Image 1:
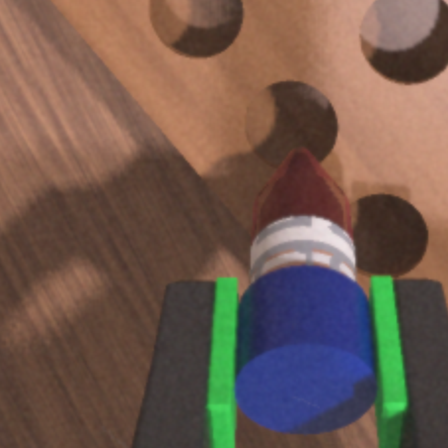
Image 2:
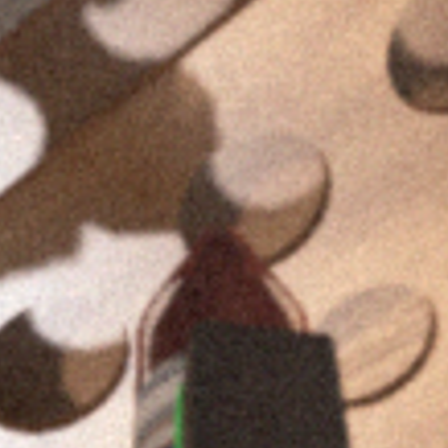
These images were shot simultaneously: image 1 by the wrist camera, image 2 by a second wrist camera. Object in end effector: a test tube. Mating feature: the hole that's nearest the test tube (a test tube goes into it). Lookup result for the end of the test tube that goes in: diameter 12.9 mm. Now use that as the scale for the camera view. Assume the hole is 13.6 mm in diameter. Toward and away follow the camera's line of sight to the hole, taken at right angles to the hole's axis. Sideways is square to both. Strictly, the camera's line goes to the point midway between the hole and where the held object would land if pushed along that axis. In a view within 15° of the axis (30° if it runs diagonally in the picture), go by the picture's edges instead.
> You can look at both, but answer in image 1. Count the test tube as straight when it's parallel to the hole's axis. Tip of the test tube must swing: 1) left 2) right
2

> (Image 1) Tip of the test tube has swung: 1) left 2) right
1

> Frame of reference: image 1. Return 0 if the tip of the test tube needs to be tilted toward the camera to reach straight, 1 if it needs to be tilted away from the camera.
1

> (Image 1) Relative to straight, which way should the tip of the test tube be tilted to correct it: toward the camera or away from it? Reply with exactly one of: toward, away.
away

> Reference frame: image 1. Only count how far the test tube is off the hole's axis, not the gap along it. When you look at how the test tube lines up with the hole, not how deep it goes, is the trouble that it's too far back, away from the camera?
Yes

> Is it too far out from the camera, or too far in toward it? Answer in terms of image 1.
Too far out from the camera, 2.9 mm.

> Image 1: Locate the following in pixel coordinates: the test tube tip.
[300, 156]

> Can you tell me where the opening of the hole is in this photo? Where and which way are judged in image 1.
[291, 126]

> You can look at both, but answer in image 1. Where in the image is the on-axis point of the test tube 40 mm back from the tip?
[305, 388]

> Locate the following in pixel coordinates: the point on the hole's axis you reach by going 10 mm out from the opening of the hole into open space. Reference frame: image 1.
[281, 147]

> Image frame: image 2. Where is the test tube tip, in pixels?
[220, 239]

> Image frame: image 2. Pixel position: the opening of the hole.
[256, 205]

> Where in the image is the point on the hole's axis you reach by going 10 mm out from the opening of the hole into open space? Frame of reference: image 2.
[308, 271]

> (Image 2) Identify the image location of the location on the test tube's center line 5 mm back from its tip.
[221, 280]

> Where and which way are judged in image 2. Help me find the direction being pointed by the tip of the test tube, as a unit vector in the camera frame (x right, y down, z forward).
[-0.01, -0.61, 0.79]

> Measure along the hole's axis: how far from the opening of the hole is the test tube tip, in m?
0.0020 m

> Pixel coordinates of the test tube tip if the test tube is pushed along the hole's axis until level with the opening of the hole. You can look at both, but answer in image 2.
[211, 226]

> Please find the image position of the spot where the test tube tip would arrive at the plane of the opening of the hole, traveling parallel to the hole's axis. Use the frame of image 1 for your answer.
[301, 152]
